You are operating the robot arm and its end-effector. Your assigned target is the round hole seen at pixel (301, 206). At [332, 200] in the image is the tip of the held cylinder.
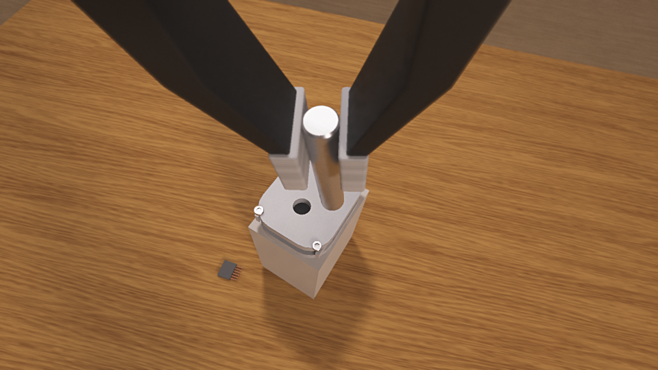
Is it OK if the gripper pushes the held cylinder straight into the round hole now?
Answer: No. Tilt the held cylinder's top 7 degrees to the right and 8 degrees away from the viewer, pivoting on its tip. Shift the held cylinder 1.79 cm to the left and 2.11 cm away from the viewer. Then slide it straight in.
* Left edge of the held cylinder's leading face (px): [322, 199]
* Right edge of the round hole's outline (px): [311, 207]
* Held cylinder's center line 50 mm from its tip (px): [325, 155]
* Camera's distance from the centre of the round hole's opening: 22.6 cm
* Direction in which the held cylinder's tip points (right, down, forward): [0.05, 0.37, 0.93]
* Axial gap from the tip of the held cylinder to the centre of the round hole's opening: 5.38 cm
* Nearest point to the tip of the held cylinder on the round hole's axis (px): [302, 163]
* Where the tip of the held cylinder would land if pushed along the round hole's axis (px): [325, 236]
